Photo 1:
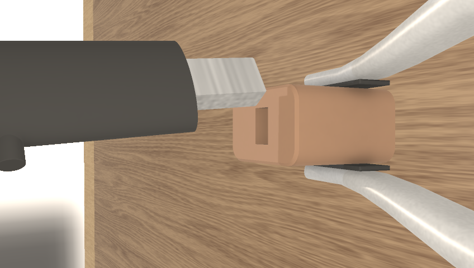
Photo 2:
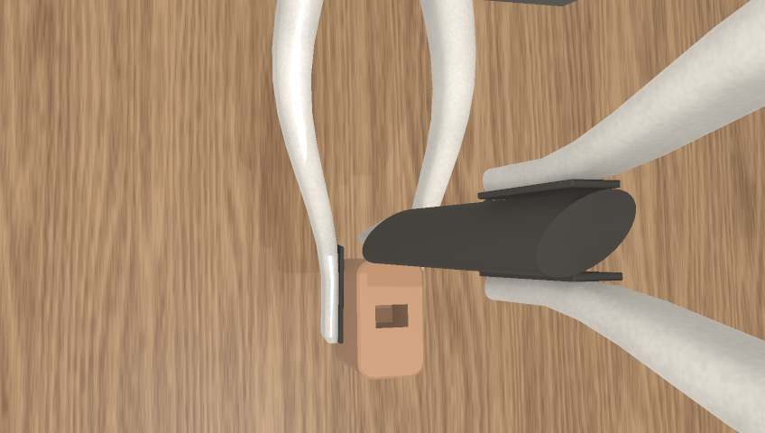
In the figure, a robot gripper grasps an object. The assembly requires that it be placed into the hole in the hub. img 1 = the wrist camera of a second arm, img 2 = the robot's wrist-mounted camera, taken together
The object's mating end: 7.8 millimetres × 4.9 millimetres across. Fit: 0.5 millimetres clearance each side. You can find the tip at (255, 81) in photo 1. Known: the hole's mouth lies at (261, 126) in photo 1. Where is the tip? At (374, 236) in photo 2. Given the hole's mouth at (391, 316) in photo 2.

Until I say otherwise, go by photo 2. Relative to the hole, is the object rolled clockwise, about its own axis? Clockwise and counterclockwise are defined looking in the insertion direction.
No
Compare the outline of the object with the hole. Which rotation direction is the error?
Counterclockwise
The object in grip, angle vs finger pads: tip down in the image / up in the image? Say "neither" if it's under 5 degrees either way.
neither
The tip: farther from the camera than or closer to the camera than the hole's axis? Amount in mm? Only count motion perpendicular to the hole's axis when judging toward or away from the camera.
Closer, 10.7 mm
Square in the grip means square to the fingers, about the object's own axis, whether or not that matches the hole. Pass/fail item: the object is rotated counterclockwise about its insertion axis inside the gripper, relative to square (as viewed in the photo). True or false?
True
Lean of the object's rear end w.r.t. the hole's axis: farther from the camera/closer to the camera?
Farther
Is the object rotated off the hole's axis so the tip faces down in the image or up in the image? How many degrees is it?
0 degrees
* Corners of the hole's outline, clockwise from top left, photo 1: (255, 108), (267, 107), (267, 144), (255, 144)
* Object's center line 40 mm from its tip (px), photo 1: (25, 91)
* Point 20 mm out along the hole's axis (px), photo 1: (183, 125)
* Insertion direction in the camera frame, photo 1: [0.89, 0.00, 0.46]
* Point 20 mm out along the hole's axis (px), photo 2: (415, 323)
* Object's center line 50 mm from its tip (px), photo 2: (469, 234)
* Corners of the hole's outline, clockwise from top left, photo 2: (375, 305), (407, 304), (408, 327), (375, 328)
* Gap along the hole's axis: 13.3 mm
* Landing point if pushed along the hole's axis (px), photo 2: (361, 237)
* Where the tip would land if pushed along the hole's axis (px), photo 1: (312, 85)
